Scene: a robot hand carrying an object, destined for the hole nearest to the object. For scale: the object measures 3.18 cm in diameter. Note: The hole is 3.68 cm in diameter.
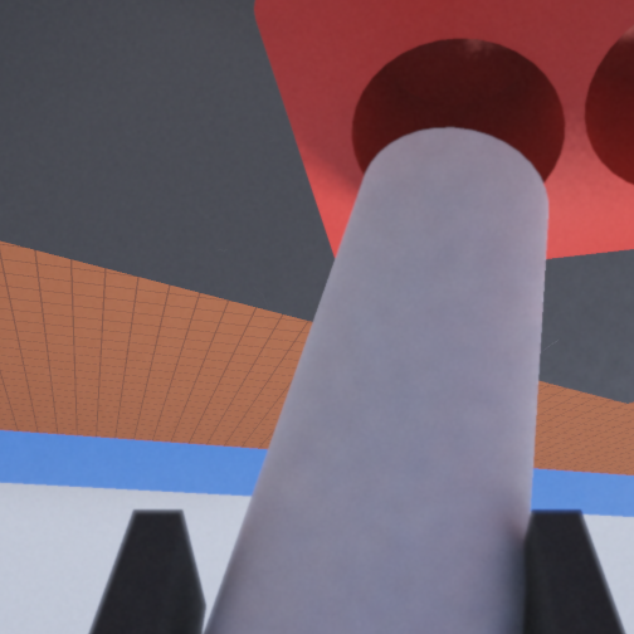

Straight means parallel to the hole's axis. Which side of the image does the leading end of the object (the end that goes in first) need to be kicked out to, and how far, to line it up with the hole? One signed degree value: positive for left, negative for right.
7.1°

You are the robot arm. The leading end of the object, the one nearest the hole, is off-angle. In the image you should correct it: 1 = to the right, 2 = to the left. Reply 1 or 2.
2

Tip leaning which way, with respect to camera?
Toward the camera.

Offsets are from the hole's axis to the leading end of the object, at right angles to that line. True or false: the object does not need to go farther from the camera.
True
